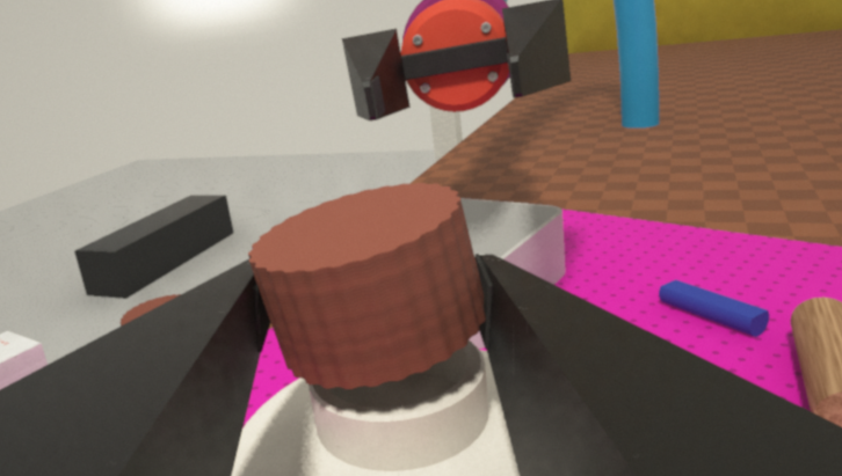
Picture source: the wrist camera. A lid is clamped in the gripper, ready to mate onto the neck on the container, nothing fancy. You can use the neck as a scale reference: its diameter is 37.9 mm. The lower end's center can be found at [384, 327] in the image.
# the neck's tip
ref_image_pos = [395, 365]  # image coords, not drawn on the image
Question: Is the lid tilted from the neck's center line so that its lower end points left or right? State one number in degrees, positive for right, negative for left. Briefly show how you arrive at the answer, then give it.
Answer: Lower end at [384, 327]
20 mm back along its center line: [358, 240]
If it were straight, that would be at [371, 238]
The difference has a component of 13.4 px left
At about 4.98 px/mm, that's 13.4 / 4.98 = 2.7 mm
Its rear end leans asin(2.7 / 20) = 8° that way, so its lower end points right
=> 8
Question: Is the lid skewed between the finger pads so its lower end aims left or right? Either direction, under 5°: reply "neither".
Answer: right
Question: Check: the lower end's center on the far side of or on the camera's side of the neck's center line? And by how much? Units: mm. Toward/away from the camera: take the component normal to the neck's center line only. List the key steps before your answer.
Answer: Lower end at [384, 327], neck at [395, 365]
Gap along the axis ≈ 9.4 mm
Pushed straight on, it lands at [389, 366]
Its miss has a component of 0.6 px towards the camera
Scale that way ≈ 2.41 px/mm
Offset = 0.6 / 2.41 = 0.2 mm
=> camera's side, 0.2 mm
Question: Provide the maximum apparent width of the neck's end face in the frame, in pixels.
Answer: 170 px
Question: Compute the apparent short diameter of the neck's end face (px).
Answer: 88 px
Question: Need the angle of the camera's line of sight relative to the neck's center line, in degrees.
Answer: 60°
